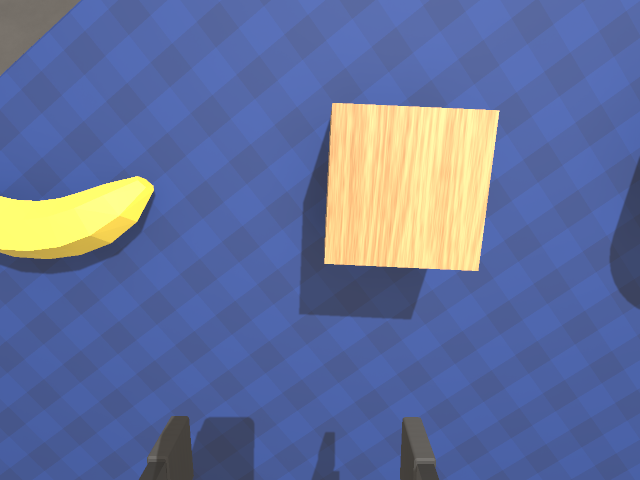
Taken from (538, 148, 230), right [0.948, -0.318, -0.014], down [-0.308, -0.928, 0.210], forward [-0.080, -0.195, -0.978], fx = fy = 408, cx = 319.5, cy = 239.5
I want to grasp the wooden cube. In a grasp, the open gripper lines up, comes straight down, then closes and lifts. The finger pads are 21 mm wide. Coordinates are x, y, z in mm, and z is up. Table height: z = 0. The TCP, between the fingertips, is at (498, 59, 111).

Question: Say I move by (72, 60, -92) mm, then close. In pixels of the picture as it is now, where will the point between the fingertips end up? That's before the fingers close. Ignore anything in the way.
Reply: (402, 186)

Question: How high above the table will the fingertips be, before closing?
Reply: 19 mm

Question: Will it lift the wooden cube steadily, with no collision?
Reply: No.

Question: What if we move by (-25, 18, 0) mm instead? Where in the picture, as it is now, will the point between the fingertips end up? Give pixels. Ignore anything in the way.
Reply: (208, 423)

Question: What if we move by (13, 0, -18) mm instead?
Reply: (332, 404)

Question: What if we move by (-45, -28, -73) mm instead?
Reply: (243, 416)

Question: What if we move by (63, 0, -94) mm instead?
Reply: (417, 294)
